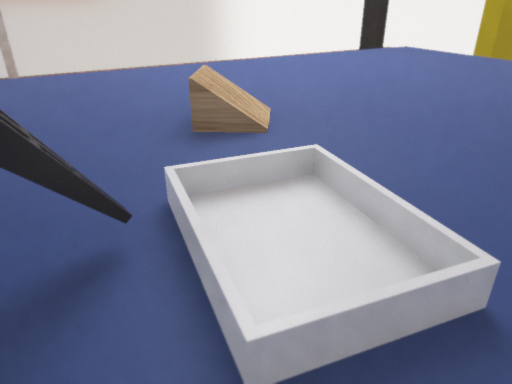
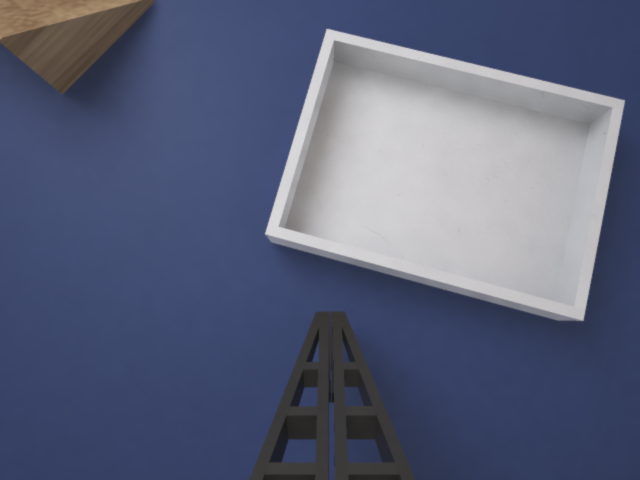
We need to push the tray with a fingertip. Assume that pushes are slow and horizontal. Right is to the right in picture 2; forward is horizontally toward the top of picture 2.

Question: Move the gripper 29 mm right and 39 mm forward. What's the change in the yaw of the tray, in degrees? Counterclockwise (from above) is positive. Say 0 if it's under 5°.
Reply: 0
